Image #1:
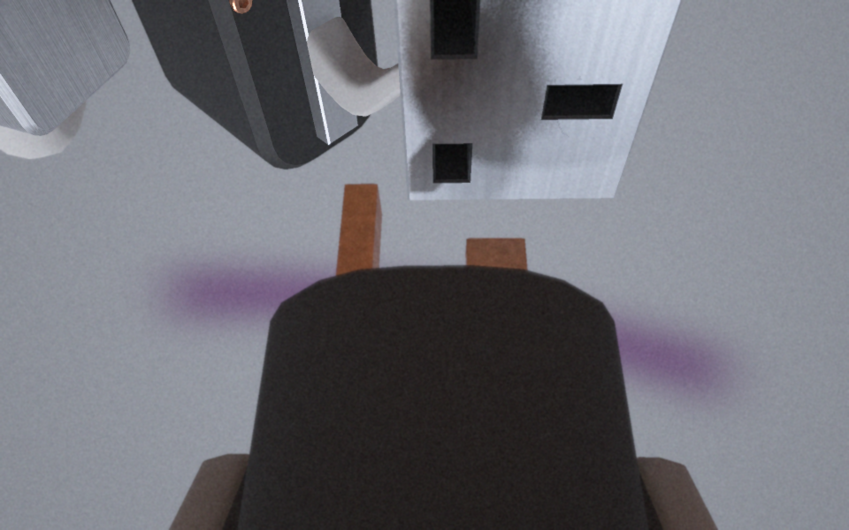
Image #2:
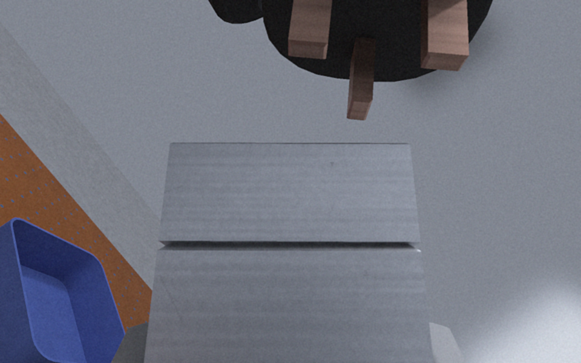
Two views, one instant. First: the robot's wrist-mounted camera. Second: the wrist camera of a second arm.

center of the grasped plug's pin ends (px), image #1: (440, 243)
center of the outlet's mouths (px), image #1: (524, 103)
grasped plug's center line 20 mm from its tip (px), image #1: (440, 380)
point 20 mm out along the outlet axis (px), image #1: (540, 216)
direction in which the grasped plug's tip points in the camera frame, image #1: [0.01, -0.87, 0.50]
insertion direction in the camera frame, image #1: [0.01, -0.81, 0.59]
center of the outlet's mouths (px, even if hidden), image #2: (290, 178)
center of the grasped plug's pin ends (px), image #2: (365, 90)
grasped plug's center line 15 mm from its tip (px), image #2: (369, 24)
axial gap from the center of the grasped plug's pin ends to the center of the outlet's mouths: 0.0130 m
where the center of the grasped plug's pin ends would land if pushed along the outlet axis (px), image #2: (369, 155)
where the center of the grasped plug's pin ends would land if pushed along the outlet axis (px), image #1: (439, 177)
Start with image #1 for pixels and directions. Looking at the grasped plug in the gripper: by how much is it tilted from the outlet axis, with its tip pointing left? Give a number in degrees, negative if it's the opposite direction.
-1
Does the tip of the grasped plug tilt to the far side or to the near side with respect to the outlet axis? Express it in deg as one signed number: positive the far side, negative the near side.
-6
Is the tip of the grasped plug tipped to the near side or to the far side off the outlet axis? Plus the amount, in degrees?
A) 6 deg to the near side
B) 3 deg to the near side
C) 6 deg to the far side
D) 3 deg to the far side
A
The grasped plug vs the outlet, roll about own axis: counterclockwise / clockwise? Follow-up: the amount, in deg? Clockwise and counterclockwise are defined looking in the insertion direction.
0 deg
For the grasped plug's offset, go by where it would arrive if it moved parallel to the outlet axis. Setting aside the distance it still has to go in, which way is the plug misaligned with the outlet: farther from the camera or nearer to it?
Farther
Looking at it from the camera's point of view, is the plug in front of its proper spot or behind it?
behind
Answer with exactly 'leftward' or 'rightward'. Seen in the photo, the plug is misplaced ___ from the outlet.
leftward
